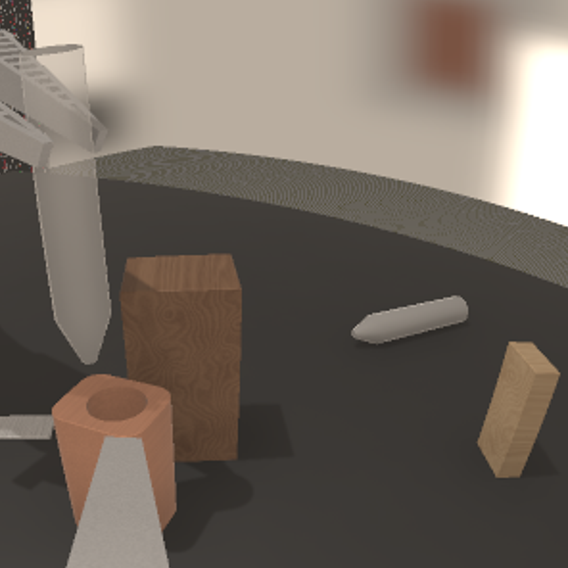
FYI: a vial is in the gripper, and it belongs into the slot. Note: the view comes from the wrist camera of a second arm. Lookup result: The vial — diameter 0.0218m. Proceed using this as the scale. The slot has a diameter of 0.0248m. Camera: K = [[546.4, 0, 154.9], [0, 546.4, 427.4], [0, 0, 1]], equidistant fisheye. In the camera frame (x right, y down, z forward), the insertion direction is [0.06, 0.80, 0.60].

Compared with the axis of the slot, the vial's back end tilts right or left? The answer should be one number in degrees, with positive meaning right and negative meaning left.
0
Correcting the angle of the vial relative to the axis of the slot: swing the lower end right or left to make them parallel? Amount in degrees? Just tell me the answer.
0°
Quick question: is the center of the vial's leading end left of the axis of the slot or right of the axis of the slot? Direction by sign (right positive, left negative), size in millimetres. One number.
-9
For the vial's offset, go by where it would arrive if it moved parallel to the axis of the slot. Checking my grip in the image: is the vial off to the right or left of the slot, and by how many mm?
Left, 9 mm
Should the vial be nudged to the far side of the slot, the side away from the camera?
No
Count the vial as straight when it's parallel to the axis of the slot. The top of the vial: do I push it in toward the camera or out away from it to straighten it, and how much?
In toward the camera, 4 degrees
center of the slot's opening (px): (116, 403)
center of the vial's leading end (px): (89, 361)
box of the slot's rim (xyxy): [86, 386, 147, 421]
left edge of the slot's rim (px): (86, 407)
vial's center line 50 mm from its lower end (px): (72, 239)
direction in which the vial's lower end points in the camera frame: [0.07, 0.84, 0.54]
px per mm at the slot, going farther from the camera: 1.4
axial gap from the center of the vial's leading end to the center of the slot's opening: 16 mm
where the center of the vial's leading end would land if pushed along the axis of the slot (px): (94, 393)
